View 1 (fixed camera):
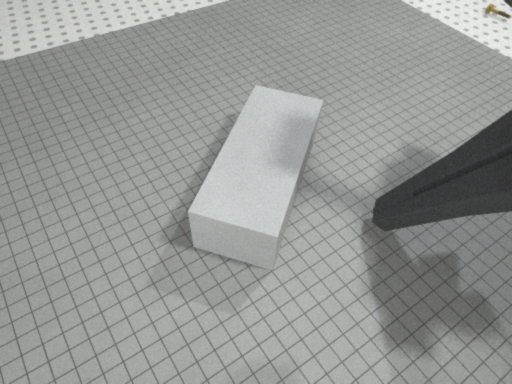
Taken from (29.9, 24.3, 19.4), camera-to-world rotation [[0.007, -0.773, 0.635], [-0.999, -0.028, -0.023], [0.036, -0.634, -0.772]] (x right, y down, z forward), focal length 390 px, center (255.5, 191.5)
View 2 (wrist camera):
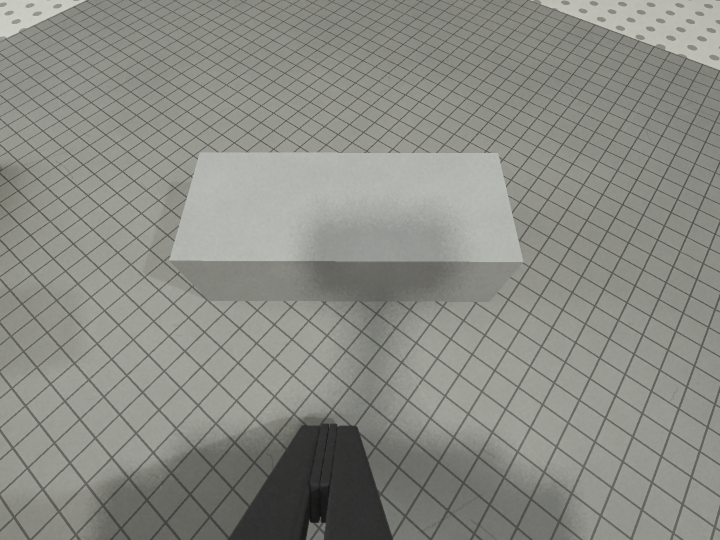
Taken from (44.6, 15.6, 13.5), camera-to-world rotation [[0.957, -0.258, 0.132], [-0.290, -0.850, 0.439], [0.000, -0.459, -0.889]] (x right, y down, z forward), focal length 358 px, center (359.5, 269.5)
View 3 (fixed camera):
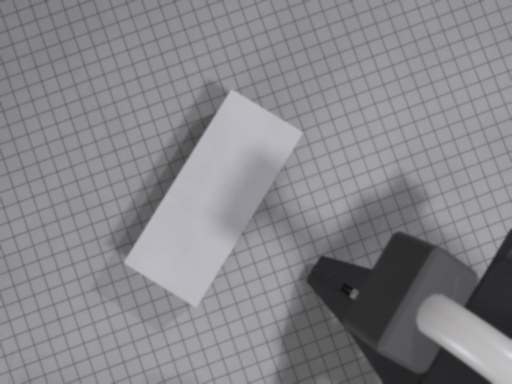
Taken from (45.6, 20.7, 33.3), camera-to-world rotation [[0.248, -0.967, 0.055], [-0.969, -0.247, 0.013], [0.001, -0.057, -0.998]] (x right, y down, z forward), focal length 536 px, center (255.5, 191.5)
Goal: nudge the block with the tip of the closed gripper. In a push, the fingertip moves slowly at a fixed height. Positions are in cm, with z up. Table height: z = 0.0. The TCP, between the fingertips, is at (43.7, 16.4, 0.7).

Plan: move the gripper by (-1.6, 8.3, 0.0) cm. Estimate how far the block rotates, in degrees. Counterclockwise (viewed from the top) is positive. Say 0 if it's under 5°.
-23
